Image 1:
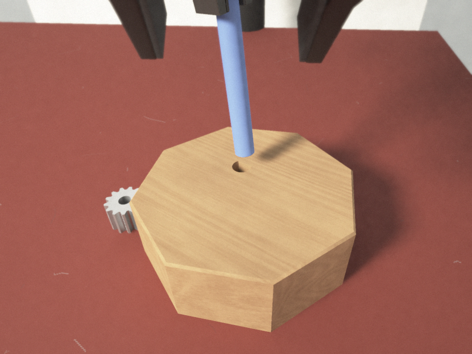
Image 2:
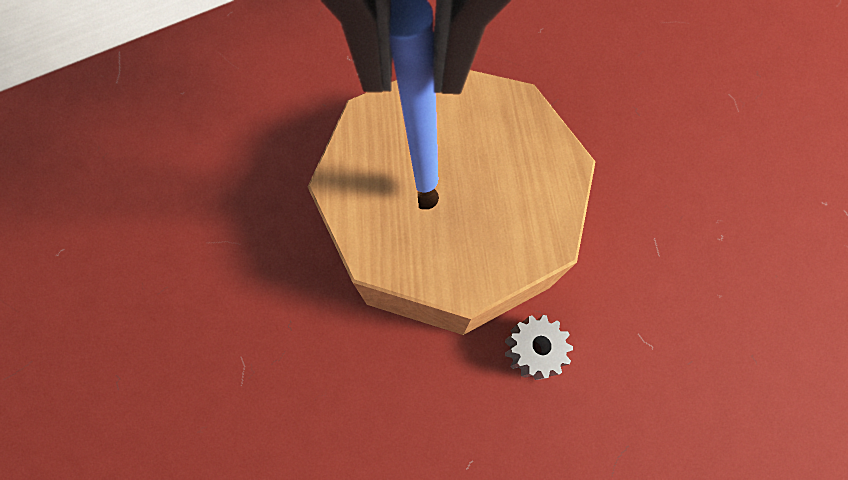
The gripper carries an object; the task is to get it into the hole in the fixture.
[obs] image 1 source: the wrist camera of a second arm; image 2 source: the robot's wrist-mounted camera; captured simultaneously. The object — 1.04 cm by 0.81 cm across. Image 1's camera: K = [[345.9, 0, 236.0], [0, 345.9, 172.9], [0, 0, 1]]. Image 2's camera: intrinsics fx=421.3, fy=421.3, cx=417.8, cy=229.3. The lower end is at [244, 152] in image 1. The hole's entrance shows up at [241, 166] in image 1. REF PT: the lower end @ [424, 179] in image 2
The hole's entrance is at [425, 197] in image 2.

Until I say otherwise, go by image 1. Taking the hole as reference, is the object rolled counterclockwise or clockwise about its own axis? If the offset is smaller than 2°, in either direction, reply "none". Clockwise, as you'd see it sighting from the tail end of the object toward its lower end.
Clockwise
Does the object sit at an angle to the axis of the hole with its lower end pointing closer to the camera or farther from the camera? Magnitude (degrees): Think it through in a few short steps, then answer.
If it were straight, the object would be seen about 54° from end-on
It's seen about 61° from end-on
Its tail end leans 61 - 54 = 7° farther from the camera, so its lower end points closer to the camera
Answer: 7° closer
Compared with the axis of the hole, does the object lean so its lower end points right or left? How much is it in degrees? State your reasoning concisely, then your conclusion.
Lower end at [244, 152]
50 mm back along its center line: [233, 56]
If it were straight, that would be at [242, 60]
The difference has a component of 9.1 px left
At about 2.24 px/mm, that's 9.1 / 2.24 = 4.1 mm
Its tail end leans asin(4.1 / 50) = 5° that way, so its lower end points right
Answer: 5° right
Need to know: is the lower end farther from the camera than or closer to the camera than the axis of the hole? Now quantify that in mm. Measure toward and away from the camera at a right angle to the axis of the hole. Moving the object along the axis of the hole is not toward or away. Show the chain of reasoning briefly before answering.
Image 1: lower end at [244, 152], hole at [241, 166]
Image 2: lower end at [424, 179], hole at [425, 197]
Let g be the gap along the axis, d the offset away from image 1's camera, and s the offset to the right in image 1
s ≈ 2.0 mm
In image 1 it looks 7.3 mm out along the axis: 0.79 g + 0.62 d = 7.3
In image 2 it looks 6.7 mm out along the axis: 0.45 g - 0.57 d + 0.69 s = 6.7
Solving: g = 10.2 mm, d = -1.3 mm
Answer: 1.3 mm closer
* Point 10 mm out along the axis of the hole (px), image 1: [241, 151]
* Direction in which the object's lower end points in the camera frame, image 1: [0.12, 0.83, 0.54]
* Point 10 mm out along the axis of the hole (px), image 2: [425, 185]
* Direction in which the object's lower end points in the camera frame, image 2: [0.06, 0.25, 0.97]
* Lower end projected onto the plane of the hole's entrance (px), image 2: [424, 192]
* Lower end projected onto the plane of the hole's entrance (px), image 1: [245, 167]
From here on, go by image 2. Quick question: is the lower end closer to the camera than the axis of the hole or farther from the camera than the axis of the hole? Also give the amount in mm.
2.4 mm farther
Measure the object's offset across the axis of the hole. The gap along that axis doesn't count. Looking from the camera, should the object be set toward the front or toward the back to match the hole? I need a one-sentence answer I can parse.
It should be set toward the front.
